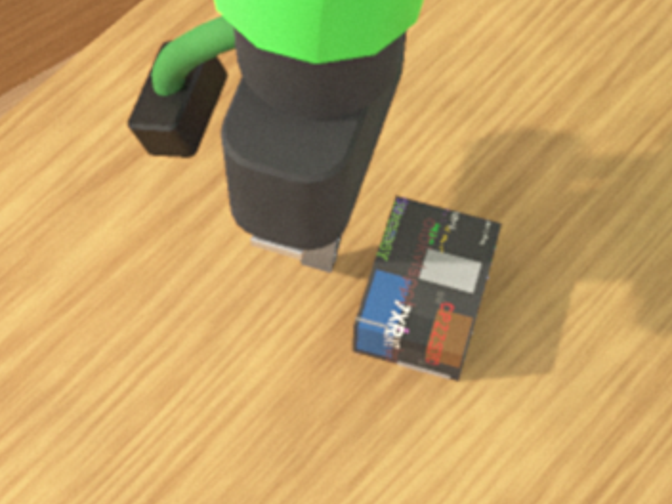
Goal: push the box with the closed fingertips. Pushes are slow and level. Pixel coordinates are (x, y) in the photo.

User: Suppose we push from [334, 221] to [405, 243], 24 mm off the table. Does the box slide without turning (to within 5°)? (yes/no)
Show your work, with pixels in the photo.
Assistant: In the photo, it goes mostly right.
The center of mass is at [426, 287]. Projected to the push's height, it's at [428, 280].
The push's line passes above the center of mass.
Pushing right, above the center of mass, turns it clockwise.
Answer: no
